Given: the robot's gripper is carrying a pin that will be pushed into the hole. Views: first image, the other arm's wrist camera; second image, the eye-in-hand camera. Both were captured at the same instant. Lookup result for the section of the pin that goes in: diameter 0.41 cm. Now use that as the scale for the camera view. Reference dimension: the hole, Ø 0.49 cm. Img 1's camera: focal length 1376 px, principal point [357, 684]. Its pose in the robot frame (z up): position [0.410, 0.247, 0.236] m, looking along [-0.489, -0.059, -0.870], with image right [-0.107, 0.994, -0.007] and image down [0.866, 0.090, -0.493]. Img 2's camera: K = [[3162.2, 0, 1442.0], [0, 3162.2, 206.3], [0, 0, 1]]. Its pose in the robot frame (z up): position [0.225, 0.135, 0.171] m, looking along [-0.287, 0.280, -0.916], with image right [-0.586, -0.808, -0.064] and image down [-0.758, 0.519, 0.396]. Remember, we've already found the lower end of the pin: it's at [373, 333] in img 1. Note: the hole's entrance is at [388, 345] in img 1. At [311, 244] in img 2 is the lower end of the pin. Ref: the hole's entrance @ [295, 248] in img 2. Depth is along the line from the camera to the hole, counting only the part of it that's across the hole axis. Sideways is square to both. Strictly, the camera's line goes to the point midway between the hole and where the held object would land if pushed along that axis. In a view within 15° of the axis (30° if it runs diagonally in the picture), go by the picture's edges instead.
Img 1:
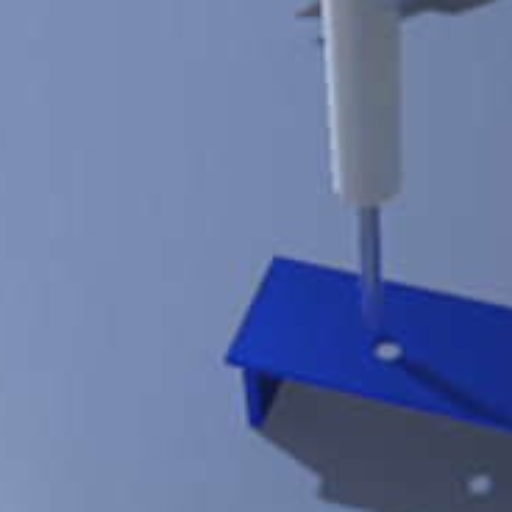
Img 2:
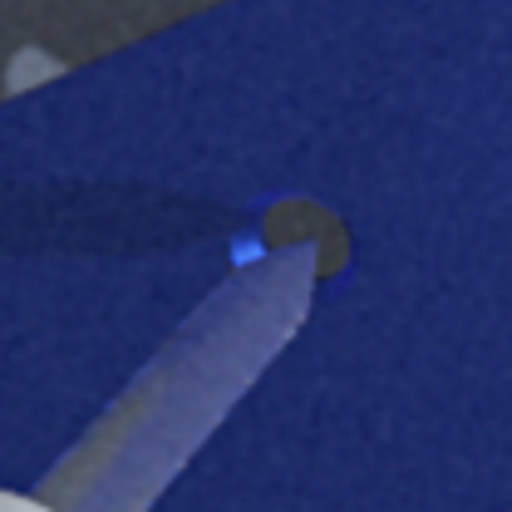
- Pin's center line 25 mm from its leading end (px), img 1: [369, 235]
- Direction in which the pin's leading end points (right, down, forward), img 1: [0.04, 0.51, 0.86]
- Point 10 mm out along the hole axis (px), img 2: [215, 331]
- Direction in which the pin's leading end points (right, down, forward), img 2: [0.02, -0.40, 0.92]
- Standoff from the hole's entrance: 3 mm
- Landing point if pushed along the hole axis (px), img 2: [337, 218]
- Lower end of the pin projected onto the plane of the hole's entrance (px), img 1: [373, 344]
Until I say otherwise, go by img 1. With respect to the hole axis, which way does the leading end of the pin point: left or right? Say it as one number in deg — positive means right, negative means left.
1.7
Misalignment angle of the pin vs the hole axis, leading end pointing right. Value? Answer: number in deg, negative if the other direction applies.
1.7
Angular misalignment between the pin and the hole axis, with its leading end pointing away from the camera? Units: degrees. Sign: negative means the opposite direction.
-1.4
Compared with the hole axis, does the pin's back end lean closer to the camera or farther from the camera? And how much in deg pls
1.4° farther
